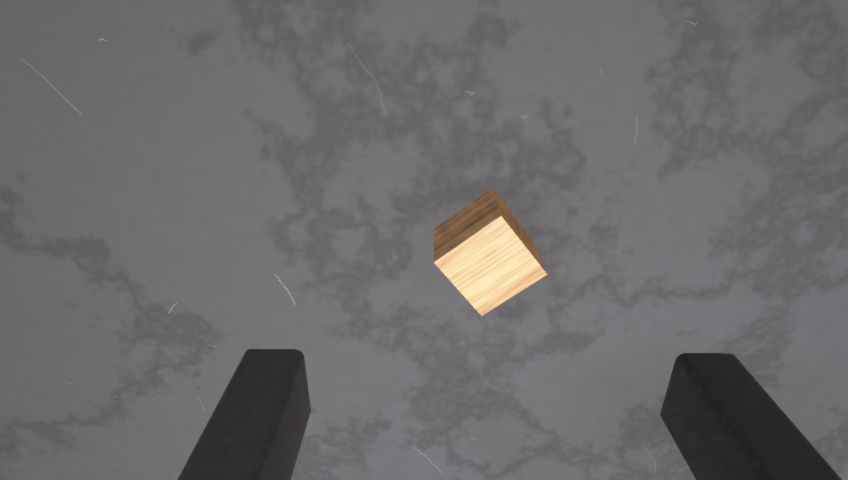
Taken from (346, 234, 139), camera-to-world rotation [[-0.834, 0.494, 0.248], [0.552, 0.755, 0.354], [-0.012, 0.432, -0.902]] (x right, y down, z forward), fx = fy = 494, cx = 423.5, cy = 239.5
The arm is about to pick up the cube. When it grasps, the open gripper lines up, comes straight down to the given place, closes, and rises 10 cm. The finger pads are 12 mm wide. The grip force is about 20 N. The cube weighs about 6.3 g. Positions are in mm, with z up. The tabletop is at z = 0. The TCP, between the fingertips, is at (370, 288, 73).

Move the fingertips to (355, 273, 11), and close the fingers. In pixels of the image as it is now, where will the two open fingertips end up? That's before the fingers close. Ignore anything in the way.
(368, 161) and (598, 162)

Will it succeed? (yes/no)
no

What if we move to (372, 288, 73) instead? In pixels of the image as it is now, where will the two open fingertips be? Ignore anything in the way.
(299, 386) and (656, 390)
